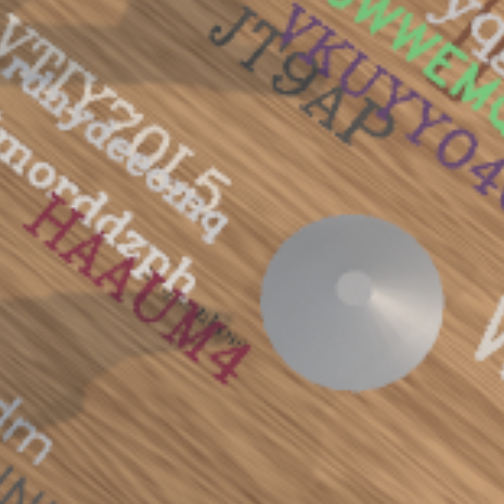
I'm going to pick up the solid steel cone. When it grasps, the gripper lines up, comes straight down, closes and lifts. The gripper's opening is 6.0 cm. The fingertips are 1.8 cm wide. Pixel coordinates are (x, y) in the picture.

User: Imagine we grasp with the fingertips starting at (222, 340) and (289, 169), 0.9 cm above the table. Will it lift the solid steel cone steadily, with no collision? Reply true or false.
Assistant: false
